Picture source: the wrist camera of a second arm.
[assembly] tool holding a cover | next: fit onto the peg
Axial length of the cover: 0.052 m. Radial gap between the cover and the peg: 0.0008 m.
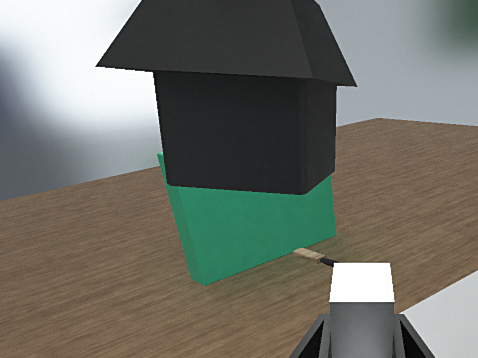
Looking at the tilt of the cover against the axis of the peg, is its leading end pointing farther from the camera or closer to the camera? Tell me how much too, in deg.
closer, 5.1 deg
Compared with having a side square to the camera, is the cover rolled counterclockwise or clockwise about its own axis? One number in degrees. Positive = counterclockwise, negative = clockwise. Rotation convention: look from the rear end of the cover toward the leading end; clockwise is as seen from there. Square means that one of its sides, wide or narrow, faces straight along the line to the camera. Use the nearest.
-16.8
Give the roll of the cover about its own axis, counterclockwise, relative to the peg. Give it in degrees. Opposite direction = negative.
-6.5
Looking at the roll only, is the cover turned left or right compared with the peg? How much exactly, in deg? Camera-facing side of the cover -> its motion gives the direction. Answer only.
left, 6.5 deg
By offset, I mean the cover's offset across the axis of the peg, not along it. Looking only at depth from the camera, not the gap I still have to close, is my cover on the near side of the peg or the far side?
It's on the near side.
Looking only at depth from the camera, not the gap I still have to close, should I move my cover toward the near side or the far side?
Toward the far side.
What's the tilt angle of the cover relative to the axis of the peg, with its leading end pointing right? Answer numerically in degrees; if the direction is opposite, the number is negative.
-3.3
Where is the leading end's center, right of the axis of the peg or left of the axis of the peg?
left
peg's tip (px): (361, 280)
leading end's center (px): (261, 177)
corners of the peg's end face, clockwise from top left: (334, 262), (389, 262), (394, 301), (329, 301)
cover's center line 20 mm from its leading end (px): (255, 42)
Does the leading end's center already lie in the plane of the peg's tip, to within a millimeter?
no
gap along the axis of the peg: 23 mm
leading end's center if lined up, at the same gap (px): (361, 168)
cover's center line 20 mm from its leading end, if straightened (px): (246, 41)
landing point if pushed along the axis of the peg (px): (274, 296)
